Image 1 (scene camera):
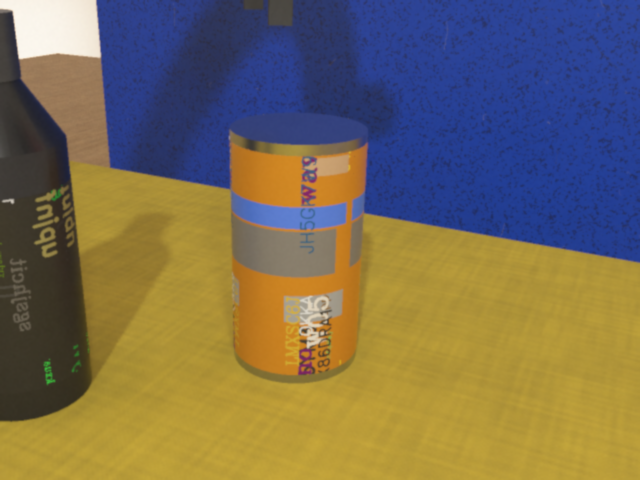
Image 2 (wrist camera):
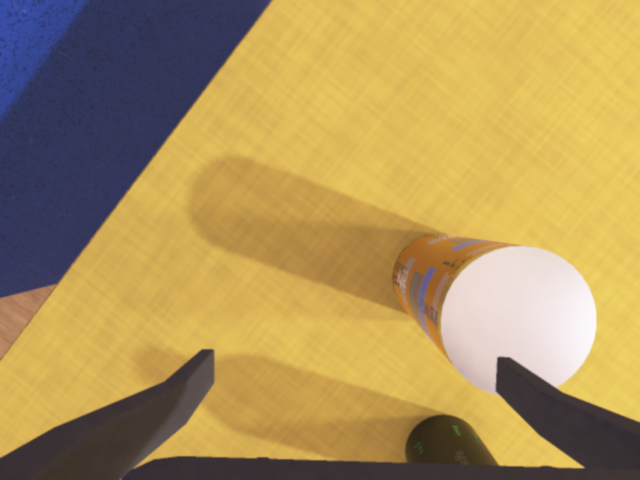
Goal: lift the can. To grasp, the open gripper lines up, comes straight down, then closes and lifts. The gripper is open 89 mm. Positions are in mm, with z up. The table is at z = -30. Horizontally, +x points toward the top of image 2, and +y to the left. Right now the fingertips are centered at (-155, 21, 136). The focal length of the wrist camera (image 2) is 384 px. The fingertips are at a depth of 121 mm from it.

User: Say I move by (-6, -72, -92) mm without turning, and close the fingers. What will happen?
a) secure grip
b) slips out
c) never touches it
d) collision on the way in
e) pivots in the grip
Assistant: a

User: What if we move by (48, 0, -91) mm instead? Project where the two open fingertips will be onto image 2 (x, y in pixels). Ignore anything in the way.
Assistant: (261, 216) and (424, 220)

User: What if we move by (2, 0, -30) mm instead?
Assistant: (236, 333) and (462, 338)

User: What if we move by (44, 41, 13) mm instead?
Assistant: (49, 228) and (370, 235)

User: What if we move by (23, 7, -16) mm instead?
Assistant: (207, 285) and (458, 291)
